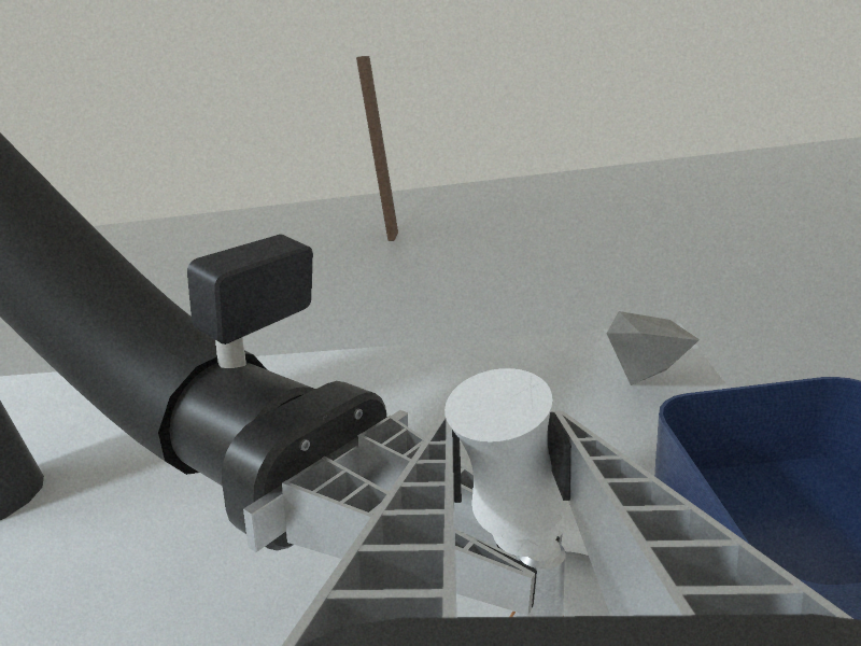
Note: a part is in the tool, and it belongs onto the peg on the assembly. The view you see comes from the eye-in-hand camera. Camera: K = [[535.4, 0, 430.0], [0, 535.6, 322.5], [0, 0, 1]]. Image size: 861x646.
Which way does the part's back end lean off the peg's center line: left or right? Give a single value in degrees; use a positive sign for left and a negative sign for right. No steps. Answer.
8
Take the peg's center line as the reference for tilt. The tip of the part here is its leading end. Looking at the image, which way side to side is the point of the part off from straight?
Right
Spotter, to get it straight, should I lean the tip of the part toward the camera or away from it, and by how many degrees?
Toward the camera, 16°
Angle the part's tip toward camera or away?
toward
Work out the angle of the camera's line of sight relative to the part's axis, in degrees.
37
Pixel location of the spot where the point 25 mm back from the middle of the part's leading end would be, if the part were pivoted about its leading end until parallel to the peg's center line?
[525, 462]
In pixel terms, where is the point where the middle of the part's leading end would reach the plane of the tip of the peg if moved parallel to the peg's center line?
[524, 562]
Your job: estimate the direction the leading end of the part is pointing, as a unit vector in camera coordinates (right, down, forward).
[0.23, 0.83, 0.51]
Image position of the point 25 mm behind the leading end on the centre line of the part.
[514, 477]
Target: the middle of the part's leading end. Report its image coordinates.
[525, 527]
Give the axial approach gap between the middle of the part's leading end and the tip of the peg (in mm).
14.7
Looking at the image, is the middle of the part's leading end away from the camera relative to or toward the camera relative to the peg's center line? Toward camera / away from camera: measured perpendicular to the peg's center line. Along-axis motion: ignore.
Toward
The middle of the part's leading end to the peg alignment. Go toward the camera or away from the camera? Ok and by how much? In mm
8.4 mm away
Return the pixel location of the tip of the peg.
[540, 547]
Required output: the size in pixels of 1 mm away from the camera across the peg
1.9
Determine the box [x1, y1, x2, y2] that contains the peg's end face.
[520, 534, 560, 561]
